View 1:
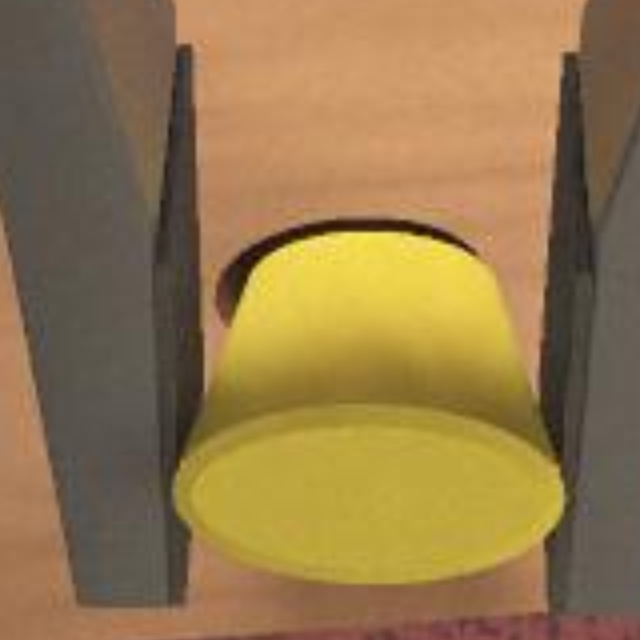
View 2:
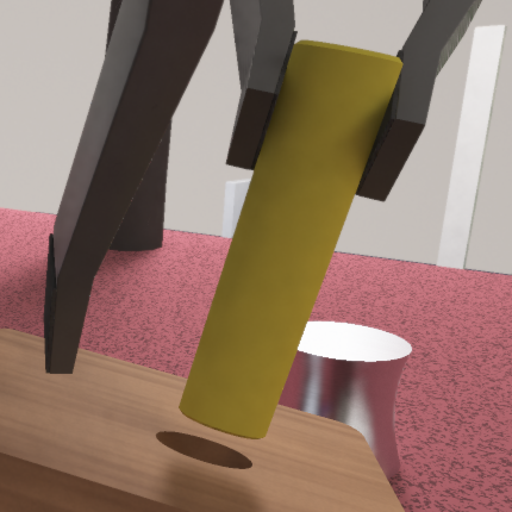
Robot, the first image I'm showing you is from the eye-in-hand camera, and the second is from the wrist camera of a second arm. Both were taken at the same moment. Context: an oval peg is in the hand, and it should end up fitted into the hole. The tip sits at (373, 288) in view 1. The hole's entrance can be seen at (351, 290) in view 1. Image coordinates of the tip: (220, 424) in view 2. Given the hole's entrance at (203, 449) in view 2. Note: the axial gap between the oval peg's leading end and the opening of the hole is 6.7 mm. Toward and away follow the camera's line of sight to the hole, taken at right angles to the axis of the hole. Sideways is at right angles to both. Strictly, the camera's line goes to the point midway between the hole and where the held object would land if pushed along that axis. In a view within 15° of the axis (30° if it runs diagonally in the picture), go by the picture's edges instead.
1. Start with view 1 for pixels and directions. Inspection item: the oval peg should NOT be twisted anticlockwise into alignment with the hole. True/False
False
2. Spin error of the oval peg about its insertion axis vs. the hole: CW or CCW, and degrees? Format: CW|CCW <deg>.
CW 6
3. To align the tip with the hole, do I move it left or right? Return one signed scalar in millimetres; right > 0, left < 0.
-1.8
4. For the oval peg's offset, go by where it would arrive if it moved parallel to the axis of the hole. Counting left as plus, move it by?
1.8 mm
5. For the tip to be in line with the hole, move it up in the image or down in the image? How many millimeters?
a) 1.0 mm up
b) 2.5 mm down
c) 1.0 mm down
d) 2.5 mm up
c
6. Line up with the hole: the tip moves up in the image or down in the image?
down
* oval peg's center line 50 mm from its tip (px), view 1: (370, 394)
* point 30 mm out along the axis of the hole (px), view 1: (346, 345)
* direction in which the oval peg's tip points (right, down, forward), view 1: [-0.01, -0.15, 0.99]
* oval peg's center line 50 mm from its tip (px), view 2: (294, 208)
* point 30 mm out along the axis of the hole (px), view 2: (244, 328)
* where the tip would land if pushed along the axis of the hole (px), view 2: (211, 450)
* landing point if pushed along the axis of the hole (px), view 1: (373, 277)
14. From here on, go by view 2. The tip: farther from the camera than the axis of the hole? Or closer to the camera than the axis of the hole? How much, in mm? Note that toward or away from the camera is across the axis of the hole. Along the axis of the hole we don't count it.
farther, 1.2 mm
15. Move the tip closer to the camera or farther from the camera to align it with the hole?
closer
